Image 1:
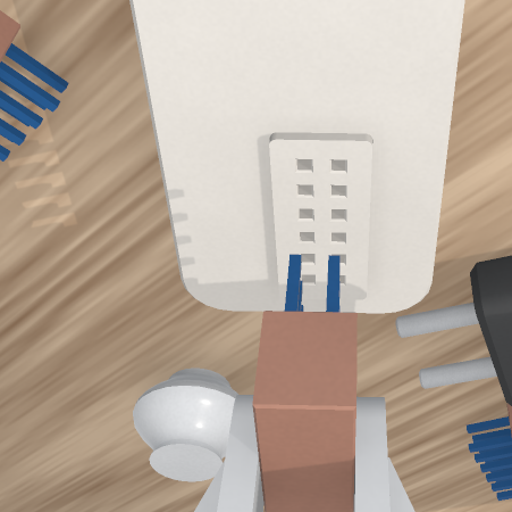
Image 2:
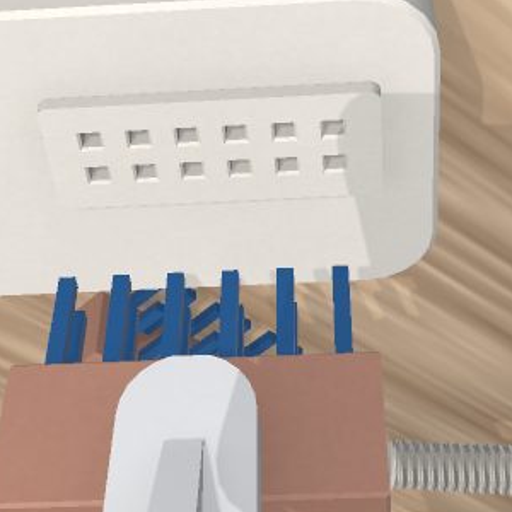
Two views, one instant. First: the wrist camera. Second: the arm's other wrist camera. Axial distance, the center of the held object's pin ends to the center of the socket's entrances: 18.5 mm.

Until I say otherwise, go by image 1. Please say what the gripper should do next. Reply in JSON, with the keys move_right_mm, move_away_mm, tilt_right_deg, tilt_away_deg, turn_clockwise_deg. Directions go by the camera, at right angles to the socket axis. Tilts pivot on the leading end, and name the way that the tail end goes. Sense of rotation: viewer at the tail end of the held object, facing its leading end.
{"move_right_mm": 0.1, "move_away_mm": 0.0, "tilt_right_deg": 0, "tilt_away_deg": 0, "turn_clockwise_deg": 0}
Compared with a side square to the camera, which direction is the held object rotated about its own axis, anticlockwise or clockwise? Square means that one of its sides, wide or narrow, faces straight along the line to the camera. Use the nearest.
anticlockwise
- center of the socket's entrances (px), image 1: [322, 226]
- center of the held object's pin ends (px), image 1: [316, 320]
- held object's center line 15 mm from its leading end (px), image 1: [311, 413]
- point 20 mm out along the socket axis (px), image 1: [316, 328]
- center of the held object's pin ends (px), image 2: [206, 293]
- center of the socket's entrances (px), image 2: [213, 153]
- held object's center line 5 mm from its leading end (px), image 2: [204, 337]
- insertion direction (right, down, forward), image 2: [0.01, -0.66, 0.75]
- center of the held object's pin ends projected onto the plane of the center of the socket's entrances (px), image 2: [214, 153]
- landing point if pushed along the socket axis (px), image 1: [321, 226]
